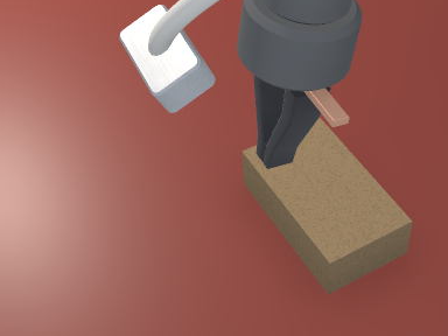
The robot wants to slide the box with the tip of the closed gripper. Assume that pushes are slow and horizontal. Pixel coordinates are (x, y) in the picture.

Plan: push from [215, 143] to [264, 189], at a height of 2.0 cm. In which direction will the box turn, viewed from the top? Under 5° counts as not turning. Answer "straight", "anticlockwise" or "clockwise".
anticlockwise
